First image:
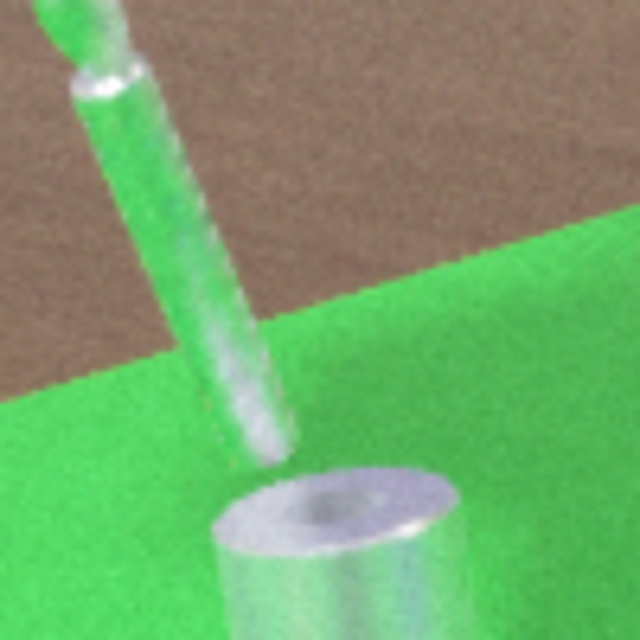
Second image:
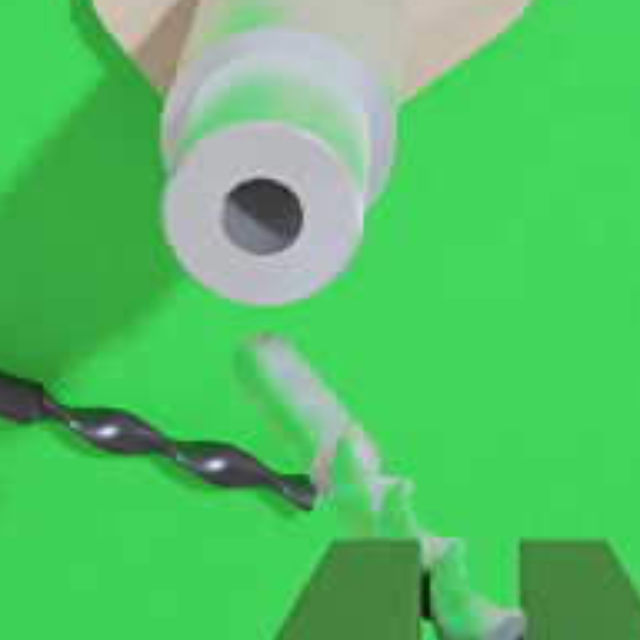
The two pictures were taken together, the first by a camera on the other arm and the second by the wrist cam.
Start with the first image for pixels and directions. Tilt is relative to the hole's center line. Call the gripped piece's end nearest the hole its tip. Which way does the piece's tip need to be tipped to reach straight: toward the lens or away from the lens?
Toward the lens, by 15.0°.
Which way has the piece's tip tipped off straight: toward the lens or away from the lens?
Away from the lens, by 15.0°.
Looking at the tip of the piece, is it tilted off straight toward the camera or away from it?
Away
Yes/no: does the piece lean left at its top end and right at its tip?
yes
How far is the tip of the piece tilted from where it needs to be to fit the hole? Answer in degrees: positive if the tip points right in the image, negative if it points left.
+11.6°
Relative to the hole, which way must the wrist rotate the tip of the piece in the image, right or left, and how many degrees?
Left, 11.6 degrees
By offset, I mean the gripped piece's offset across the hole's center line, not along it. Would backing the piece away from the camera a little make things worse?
Yes
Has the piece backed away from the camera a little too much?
Yes
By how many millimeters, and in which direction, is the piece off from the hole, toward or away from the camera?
11.3 mm away from the camera
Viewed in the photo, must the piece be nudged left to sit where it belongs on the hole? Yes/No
No
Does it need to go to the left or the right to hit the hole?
right
